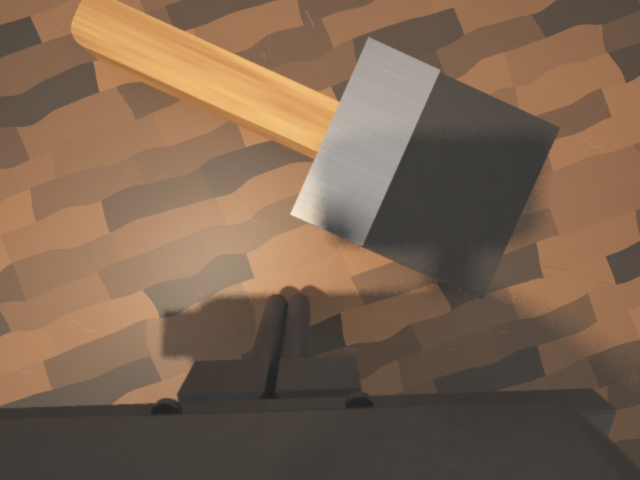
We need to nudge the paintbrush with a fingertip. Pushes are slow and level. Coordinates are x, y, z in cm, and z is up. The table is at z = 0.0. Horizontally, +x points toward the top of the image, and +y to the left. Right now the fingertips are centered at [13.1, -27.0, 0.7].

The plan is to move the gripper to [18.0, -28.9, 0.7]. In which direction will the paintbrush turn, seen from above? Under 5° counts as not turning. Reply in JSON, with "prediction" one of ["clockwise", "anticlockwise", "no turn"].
{"prediction": "no turn"}

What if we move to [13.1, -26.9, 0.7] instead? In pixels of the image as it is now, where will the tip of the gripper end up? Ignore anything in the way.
[286, 312]
